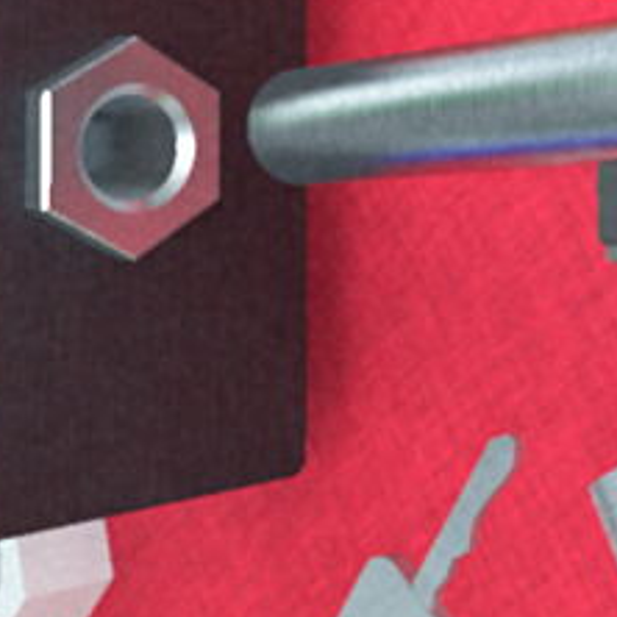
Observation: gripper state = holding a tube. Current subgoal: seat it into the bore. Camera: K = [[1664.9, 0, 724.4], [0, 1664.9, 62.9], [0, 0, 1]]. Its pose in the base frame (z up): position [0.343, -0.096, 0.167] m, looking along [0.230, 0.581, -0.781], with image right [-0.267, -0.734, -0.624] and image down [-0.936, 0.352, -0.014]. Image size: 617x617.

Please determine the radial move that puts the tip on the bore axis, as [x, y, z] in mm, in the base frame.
[-2.9, 1.0, 0.1]

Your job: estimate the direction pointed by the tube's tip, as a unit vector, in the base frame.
[0.27, 0.96, -0.12]

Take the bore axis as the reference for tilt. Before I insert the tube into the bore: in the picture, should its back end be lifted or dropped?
Dropped

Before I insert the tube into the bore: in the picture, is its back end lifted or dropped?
Lifted

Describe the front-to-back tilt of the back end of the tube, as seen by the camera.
Leaning toward the camera

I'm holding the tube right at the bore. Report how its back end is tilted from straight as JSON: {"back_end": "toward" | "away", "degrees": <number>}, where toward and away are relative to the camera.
{"back_end": "toward", "degrees": 7}

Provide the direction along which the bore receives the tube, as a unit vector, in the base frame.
[0.34, 0.94, 0.00]

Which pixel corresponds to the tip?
[300, 127]

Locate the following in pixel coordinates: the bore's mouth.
[137, 148]

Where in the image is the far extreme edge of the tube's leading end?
[351, 128]

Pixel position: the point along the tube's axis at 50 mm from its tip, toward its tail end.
[563, 96]

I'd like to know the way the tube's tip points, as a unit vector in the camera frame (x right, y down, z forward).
[-0.70, 0.09, 0.71]

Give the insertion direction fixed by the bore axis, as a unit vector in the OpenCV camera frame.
[-0.78, 0.01, 0.62]

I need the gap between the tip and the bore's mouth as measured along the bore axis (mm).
34.8 mm

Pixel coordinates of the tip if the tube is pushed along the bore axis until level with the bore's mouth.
[137, 124]
